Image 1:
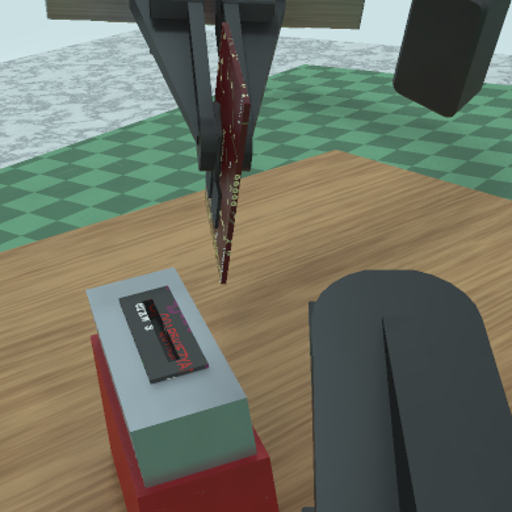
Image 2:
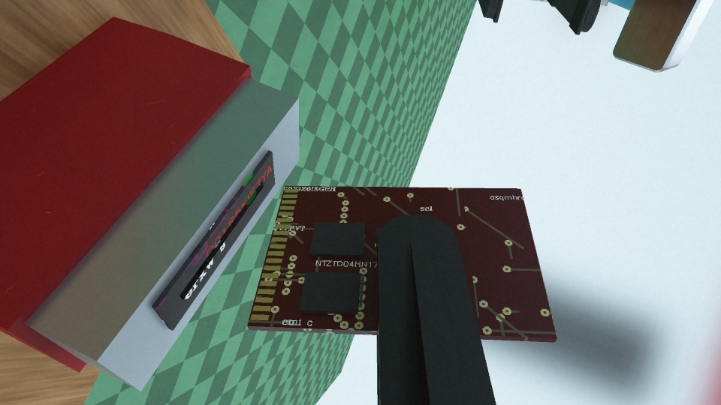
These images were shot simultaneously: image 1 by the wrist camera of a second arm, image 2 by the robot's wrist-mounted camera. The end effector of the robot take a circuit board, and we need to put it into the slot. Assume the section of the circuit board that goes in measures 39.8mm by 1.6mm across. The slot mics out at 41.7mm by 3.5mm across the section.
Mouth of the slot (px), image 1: [159, 328]
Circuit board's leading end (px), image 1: [214, 239]
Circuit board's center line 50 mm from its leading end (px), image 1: [232, 92]
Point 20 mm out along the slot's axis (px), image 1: [145, 269]
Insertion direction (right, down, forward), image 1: [0.13, 0.84, 0.52]
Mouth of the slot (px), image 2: [225, 235]
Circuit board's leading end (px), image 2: [268, 248]
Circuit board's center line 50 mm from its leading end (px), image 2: [492, 254]
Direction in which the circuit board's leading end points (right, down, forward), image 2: [-1.00, -0.01, 0.09]
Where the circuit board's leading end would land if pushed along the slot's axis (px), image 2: [192, 214]
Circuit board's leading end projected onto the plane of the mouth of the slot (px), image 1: [225, 298]
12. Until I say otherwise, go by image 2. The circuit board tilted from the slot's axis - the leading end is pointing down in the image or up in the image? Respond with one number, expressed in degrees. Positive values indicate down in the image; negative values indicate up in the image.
22
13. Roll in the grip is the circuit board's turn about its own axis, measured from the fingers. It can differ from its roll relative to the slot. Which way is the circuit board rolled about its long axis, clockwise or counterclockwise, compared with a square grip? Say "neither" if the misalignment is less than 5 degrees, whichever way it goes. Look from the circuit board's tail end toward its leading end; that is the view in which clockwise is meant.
neither
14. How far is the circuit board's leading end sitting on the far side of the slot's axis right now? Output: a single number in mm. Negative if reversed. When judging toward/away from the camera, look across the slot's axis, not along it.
-24
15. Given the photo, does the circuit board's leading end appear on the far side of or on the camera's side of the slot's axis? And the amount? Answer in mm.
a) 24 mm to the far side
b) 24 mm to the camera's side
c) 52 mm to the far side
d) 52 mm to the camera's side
b
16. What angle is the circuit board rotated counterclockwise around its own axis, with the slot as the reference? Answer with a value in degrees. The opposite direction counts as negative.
-8
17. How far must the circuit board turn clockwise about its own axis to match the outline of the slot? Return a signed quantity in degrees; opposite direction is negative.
-8
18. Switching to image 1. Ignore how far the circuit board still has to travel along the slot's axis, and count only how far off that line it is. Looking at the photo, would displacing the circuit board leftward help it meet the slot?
Yes
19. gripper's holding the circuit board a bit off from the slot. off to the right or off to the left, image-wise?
to the right
